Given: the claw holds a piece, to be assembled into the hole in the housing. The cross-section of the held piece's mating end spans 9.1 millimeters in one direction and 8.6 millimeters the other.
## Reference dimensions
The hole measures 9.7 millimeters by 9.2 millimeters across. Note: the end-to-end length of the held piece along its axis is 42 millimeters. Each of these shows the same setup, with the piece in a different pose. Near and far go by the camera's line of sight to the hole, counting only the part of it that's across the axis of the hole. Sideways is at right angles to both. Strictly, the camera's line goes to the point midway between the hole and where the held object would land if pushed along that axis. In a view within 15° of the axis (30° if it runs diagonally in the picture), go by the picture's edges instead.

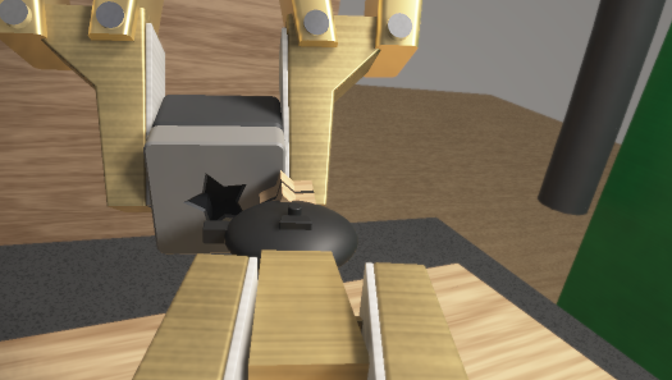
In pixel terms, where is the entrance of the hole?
(218, 202)

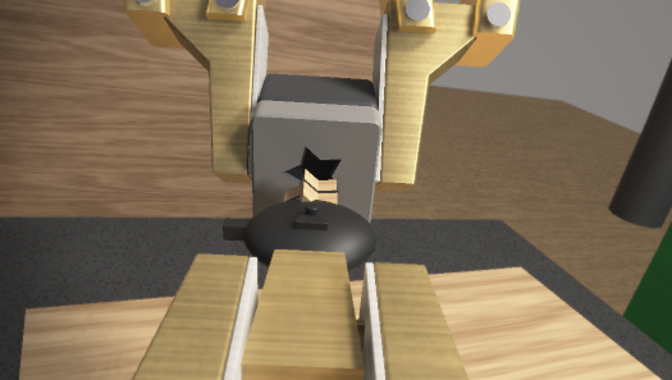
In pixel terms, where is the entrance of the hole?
(314, 174)

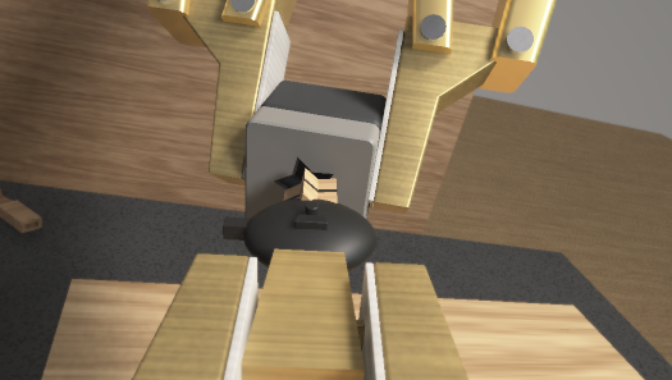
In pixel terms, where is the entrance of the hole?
(305, 186)

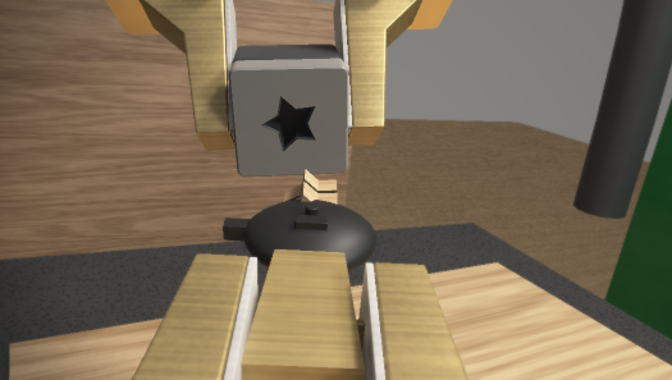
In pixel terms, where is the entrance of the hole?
(291, 124)

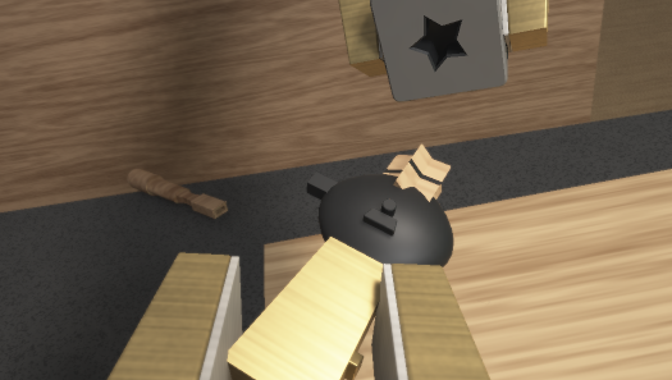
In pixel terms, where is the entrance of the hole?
(439, 42)

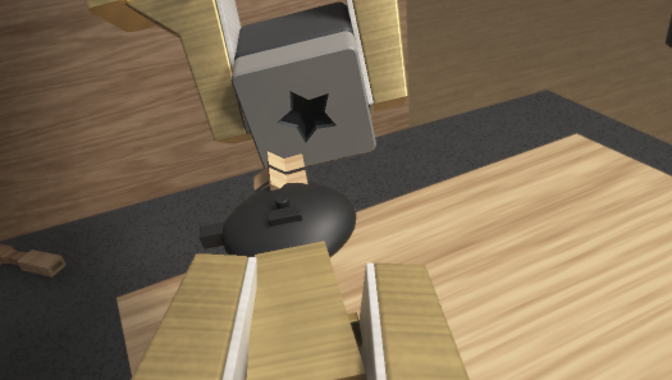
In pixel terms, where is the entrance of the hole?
(307, 115)
